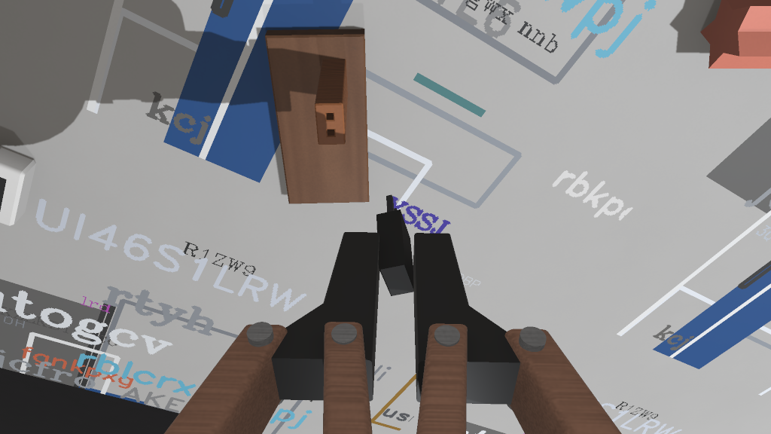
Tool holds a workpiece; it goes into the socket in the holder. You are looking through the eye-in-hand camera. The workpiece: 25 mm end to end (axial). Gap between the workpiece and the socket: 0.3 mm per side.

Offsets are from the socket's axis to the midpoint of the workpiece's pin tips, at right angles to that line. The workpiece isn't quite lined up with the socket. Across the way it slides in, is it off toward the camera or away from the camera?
away
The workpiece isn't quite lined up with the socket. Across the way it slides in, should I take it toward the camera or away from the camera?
toward
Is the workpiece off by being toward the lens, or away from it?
Away from the lens, 10.7 mm.
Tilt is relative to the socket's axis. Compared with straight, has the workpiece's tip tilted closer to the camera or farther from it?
Closer to the camera.
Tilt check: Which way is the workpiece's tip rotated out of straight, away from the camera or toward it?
The tip is rotated 9° toward the camera.
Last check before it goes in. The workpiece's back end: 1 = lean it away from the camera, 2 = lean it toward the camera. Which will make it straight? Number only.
2
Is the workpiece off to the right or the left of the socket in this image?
The right
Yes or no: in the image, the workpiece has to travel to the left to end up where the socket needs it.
Yes
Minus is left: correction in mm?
-17.0 mm
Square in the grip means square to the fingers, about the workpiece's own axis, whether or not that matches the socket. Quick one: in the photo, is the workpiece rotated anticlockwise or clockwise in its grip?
It's rotated anticlockwise in its grip.
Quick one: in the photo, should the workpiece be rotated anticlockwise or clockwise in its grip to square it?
It should be rotated clockwise in its grip.
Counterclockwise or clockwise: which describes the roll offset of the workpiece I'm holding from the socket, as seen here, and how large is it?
Counterclockwise, 15°.
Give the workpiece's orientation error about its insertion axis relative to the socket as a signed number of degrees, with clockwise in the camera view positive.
-15°
